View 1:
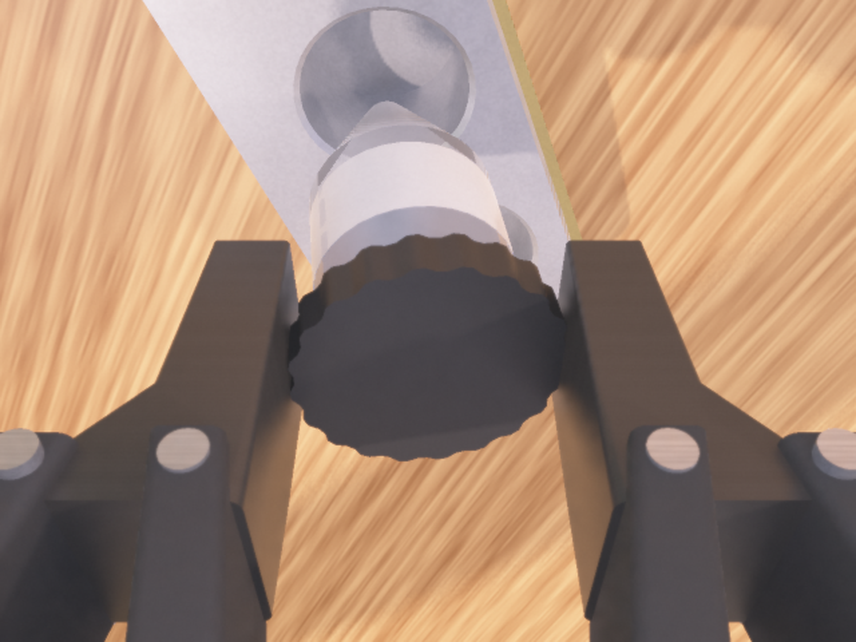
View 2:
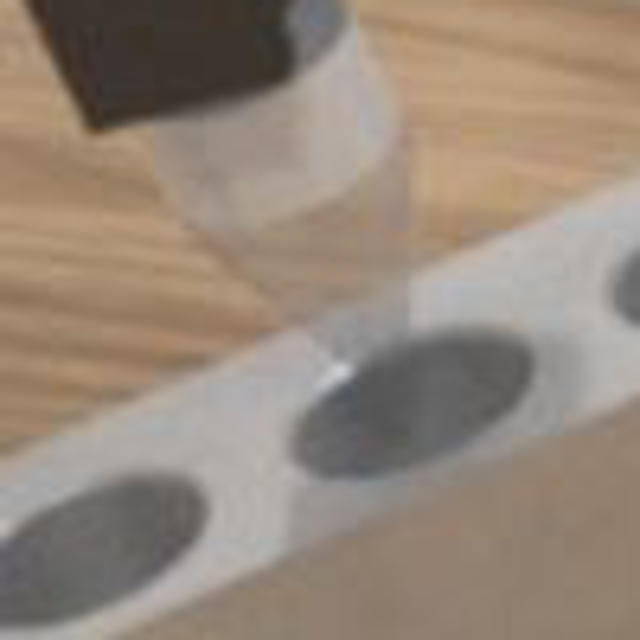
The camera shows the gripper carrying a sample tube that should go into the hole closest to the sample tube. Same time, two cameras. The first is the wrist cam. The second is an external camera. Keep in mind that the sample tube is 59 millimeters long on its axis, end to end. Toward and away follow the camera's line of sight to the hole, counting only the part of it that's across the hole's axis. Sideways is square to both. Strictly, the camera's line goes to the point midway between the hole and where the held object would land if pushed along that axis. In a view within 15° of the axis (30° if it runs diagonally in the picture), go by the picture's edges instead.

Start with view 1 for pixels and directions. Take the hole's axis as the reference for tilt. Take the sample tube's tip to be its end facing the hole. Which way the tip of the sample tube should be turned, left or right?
It should be turned to the right.
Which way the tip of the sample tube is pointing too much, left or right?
It points too much to the left.
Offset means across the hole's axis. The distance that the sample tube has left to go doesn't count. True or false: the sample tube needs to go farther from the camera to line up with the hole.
False
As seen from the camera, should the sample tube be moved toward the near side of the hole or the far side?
near
